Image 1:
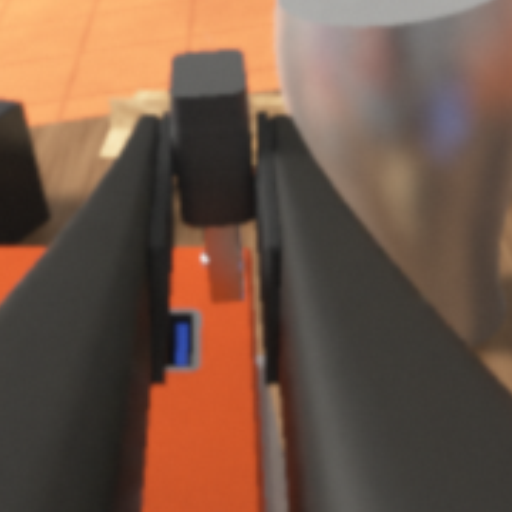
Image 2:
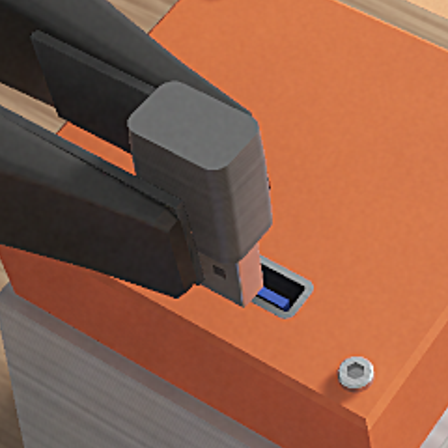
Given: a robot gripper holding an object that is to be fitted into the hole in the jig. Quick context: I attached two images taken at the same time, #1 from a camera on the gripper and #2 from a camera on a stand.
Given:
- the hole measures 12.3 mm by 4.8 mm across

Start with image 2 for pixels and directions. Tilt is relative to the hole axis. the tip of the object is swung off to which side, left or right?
left
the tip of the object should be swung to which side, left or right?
right
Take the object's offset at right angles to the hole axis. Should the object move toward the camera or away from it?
away
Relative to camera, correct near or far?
Far
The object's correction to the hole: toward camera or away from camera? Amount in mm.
Away from camera, 4.4 mm.
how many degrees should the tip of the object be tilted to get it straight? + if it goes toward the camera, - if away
-4°
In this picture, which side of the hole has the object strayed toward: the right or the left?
It has strayed toward the left.
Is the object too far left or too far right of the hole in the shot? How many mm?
Left, 5.5 mm
